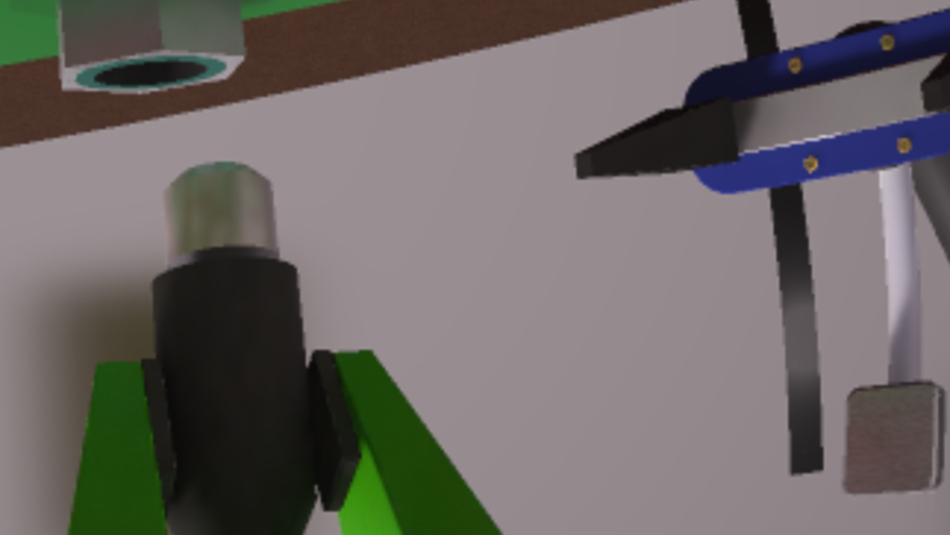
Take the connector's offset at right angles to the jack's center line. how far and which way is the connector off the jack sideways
7 mm right
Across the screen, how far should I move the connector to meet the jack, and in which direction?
7 mm to the left
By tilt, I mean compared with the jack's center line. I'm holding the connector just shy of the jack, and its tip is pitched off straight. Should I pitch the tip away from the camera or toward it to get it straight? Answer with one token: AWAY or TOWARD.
TOWARD
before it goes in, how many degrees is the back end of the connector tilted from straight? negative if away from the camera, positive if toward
+16°
